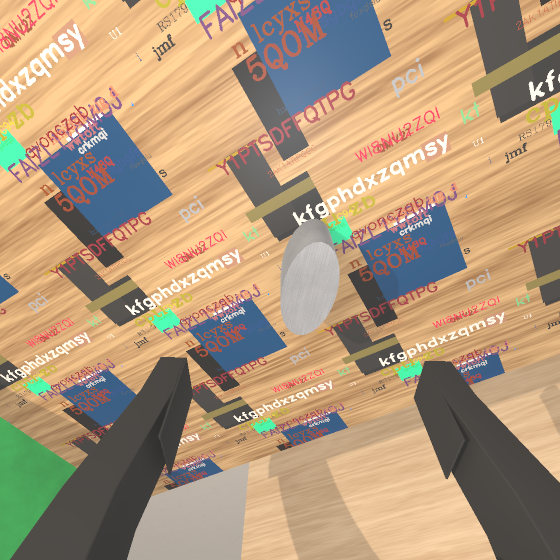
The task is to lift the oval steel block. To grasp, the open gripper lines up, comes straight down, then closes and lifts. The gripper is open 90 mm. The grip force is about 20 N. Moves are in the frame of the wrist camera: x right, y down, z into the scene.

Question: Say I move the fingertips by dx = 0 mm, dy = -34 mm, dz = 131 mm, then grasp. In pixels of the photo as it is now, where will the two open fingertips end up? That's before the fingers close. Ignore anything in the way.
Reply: (234, 285) and (351, 287)

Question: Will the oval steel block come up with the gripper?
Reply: Yes.

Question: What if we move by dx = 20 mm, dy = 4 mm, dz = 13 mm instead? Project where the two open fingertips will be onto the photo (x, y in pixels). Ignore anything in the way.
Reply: (245, 378) and (454, 381)

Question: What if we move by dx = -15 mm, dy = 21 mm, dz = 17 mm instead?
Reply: (165, 413) and (369, 416)

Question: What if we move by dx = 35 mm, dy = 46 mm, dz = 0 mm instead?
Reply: (278, 493) and (507, 497)

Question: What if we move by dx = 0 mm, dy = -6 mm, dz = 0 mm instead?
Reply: (190, 360) and (418, 364)

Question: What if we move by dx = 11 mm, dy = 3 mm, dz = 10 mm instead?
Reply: (221, 376) and (435, 379)

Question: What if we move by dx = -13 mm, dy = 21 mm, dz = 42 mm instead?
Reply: (184, 394) and (359, 397)

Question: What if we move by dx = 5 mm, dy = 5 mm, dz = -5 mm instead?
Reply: (200, 393) and (437, 397)

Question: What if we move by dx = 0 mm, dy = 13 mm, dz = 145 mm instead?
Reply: (236, 342) and (347, 344)
